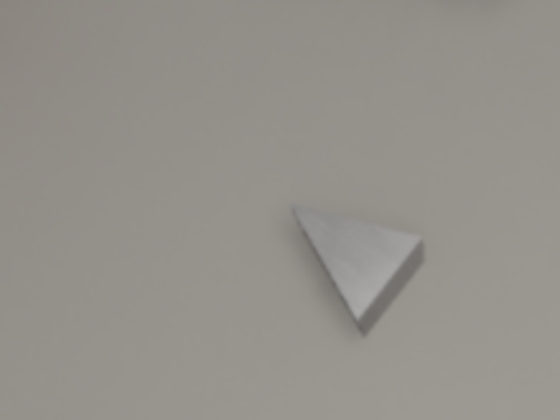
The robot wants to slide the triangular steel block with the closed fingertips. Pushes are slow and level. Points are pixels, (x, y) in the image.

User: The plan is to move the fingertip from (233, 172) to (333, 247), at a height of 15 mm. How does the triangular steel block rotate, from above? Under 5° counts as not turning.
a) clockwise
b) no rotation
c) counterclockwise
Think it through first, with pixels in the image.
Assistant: In the image, it goes mostly right.
The center of mass is at (359, 265).
The push's line passes through the center of mass.
Pushing right, through the center of mass, slides it with almost no turn.
Answer: b
